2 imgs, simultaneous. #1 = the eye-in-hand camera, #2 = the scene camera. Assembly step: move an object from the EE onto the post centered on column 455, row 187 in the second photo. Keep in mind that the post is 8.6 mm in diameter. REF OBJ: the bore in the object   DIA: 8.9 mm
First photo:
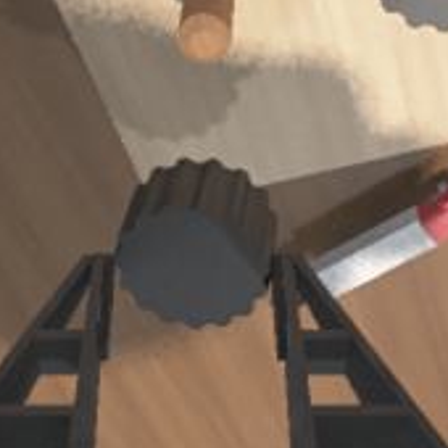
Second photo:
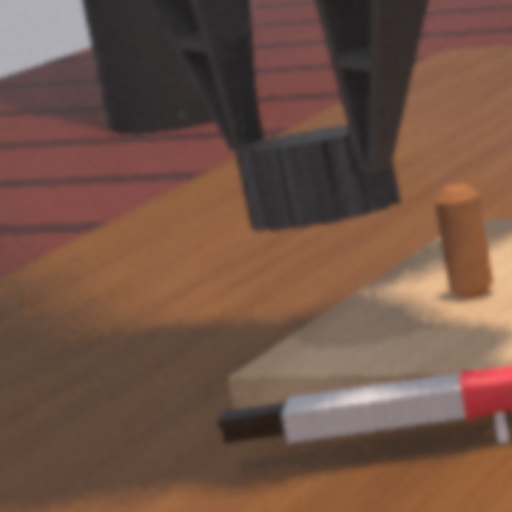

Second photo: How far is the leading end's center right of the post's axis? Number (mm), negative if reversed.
-23.4
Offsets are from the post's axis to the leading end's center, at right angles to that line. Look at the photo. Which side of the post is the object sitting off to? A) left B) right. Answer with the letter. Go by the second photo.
A
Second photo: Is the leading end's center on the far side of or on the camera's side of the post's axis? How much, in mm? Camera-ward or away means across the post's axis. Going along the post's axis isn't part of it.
camera's side, 22.2 mm
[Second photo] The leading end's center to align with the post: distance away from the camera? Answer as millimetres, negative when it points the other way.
22.2
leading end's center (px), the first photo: (203, 220)
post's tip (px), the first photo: (203, 45)
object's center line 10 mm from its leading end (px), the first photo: (194, 255)
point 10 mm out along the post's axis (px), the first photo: (199, 79)
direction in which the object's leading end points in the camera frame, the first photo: [0.16, -0.66, 0.74]
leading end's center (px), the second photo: (326, 214)
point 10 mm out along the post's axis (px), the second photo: (446, 135)
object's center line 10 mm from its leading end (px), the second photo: (315, 158)
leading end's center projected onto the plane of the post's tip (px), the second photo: (330, 235)
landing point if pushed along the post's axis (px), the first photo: (204, 207)
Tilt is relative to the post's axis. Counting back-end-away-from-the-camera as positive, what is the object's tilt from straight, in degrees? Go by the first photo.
-3 degrees
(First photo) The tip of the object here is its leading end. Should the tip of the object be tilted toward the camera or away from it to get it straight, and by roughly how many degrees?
Toward the camera, 3°
